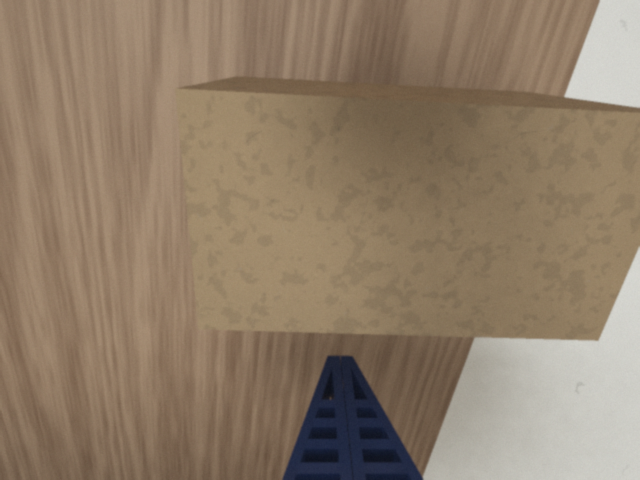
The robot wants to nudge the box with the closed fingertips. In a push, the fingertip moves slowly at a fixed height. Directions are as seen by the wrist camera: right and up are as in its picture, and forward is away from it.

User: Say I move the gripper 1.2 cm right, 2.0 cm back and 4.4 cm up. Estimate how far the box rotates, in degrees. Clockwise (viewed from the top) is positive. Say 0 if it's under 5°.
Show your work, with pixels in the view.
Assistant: The push goes from (339, 369) to (389, 224).
In the view, it goes mostly up.
The center of mass is at (391, 189). Projected to the push's height, it's at (399, 202).
The push's line passes through the center of mass.
Pushing up, through the center of mass, slides it with almost no turn.
Answer: 0

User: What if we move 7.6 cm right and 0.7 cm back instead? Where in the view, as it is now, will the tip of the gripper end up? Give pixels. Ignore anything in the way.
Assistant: (598, 377)

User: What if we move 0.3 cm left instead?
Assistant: (330, 369)

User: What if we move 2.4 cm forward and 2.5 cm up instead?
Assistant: (336, 280)

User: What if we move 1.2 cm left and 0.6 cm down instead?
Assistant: (301, 389)
